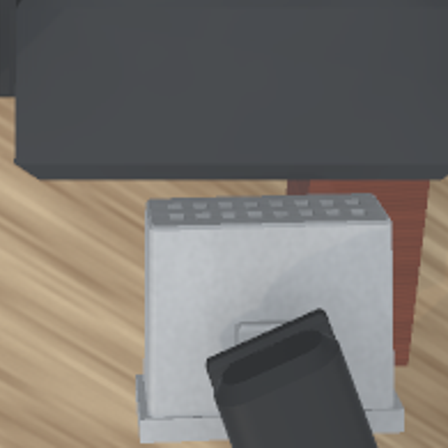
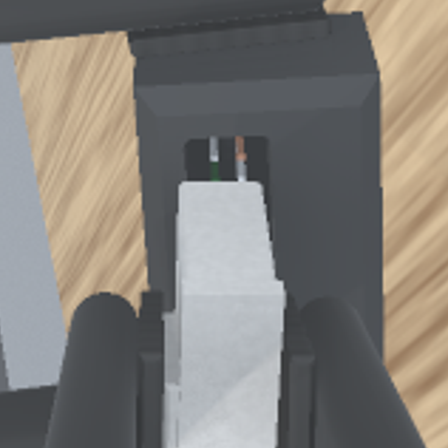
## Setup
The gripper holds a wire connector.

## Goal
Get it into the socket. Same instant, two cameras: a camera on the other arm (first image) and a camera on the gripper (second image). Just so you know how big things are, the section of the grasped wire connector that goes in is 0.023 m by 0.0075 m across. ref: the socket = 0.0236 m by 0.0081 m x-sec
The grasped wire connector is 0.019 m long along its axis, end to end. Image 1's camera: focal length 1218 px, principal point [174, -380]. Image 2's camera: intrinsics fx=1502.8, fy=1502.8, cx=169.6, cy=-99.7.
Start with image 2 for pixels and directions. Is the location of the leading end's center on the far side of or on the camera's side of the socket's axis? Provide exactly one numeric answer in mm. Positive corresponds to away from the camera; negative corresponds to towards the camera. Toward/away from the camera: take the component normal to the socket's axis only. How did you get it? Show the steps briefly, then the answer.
Image 2: leading end at [216, 288], socket at [232, 247]
Image 1: leading end at [266, 209], socket at [281, 159]
Let g be the gap along the axis, d the offset away from image 2's camera, and s the offset to the right in image 2
s ≈ -1.8 mm
In image 2 it looks 3.6 mm out along the axis: 0.55 g + 0.84 d + 0.01 s = 3.6
In image 1 it looks 4.4 mm out along the axis: 0.96 g + 0.02 d - 0.29 s = 4.4
Solving: g = 4.0 mm, d = 1.7 mm
Answer: 1.7
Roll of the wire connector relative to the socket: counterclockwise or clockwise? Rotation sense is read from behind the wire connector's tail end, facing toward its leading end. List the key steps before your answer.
Across its leading end, its midline runs from [175, 287] to [256, 288]
Matched to the socket, that would run from [175, 290] to [256, 285]
So it's rolled about 5° clockwise
Answer: Clockwise
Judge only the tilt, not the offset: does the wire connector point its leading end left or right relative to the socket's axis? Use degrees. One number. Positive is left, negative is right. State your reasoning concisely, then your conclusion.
Leading end at [216, 288]
10 mm back along its center line: [222, 356]
If it were straight, that would be at [219, 355]
The difference has a component of 2.5 px right
At about 11.58 px/mm, that's 2.5 / 11.58 = 0.2 mm
Its tail end leans asin(0.2 / 10) = 1° that way, so its leading end points left
Answer: 1
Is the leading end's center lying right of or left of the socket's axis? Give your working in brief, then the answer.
Leading end at [216, 288], socket at [232, 247]
Gap along the axis ≈ 4.1 mm
Pushed straight in, it lands at [214, 263]
Its miss has a component of 18.8 px left
Scale that way ≈ 10.54 px/mm
Offset = 18.8 / 10.54 = 1.8 mm
Answer: Left
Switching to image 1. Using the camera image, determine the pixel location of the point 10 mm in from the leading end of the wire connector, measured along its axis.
[266, 318]
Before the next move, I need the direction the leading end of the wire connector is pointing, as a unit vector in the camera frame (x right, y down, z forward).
[0.01, -1.00, 0.10]
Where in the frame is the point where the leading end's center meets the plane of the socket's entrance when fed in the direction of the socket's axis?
[266, 164]
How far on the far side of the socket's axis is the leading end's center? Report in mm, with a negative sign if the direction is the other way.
-1.9
